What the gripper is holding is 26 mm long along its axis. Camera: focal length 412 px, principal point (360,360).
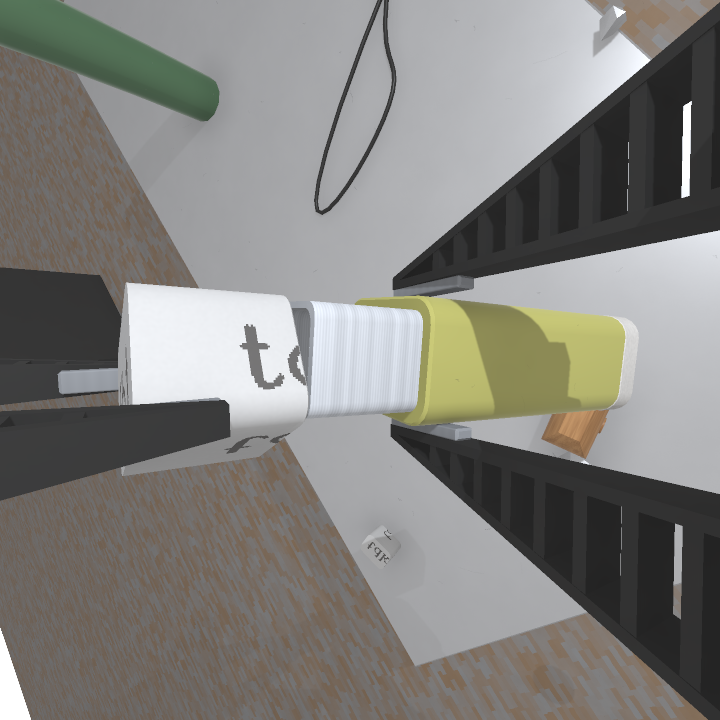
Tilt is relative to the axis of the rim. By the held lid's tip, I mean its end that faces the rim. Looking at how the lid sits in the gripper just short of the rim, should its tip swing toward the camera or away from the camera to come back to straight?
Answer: Its tip should swing 3.3° toward the camera.
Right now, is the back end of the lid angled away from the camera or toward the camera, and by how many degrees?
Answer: Toward the camera, 3.3 degrees
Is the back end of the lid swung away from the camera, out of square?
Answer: No
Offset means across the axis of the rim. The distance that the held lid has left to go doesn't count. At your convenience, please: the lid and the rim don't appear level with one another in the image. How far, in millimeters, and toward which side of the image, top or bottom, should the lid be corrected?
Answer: Toward the top, 5.7 mm
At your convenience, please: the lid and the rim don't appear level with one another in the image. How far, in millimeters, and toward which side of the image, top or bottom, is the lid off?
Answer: Toward the bottom, 5.7 mm
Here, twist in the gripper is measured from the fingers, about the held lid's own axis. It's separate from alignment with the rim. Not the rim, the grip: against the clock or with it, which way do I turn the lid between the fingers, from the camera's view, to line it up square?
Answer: with
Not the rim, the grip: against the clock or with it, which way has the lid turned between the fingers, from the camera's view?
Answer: against
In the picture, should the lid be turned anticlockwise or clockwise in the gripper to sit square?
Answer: clockwise
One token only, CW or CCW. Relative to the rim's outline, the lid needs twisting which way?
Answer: CW
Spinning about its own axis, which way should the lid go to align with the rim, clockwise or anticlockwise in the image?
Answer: It should go clockwise.
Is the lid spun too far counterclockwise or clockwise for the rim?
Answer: Counterclockwise
